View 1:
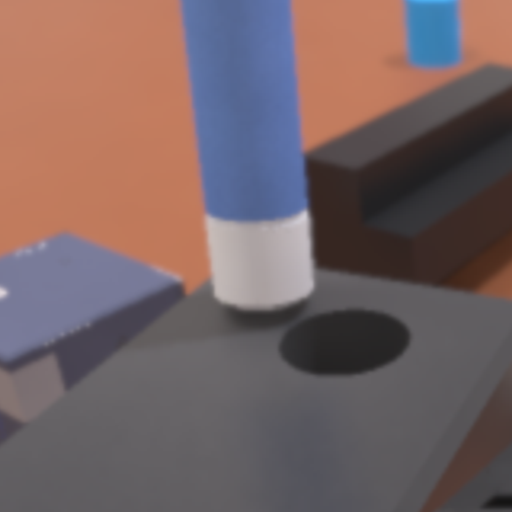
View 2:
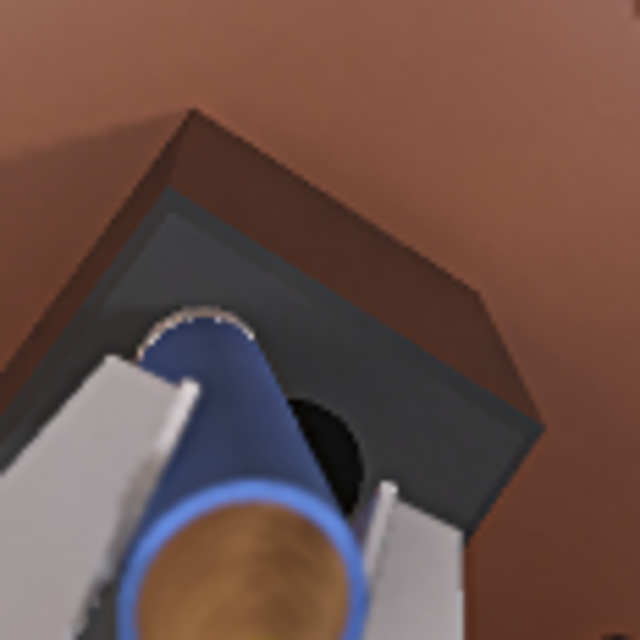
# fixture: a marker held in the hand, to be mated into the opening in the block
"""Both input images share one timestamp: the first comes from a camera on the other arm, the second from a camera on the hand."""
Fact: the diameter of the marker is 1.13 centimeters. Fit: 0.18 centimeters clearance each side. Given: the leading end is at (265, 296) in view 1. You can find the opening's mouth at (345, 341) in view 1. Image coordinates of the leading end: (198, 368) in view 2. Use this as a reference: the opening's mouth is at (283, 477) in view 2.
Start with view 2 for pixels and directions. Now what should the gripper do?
Swing the marker's tail end 3 degrees left and 7 degrees away from the camera, pivoting on its leading end. Move the marker 8.2 mm right and 10.7 mm away from the camera. Then guide it straight in.
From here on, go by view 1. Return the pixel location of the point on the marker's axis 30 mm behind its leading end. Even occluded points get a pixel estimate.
(240, 41)
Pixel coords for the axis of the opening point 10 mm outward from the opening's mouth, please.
(336, 264)
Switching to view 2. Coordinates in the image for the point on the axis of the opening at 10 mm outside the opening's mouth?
(283, 511)
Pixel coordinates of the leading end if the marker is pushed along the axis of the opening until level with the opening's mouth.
(198, 364)
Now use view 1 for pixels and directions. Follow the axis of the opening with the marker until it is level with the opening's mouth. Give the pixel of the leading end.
(266, 306)
